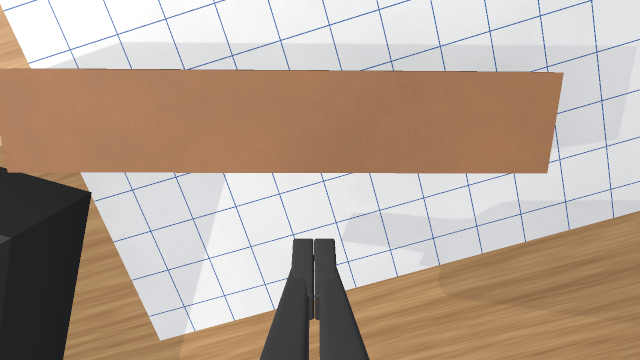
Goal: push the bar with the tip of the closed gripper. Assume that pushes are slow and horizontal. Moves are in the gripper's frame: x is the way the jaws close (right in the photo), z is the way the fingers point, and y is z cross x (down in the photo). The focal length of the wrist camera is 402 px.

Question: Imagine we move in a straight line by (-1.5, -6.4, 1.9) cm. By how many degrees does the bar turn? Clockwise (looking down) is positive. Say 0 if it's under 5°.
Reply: 0

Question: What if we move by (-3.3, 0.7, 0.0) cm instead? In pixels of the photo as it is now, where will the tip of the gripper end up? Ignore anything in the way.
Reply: (236, 262)

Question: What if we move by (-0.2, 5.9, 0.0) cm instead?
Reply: (311, 338)

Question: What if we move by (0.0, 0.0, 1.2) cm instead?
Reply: (313, 231)

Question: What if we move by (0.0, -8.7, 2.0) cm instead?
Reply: (313, 25)
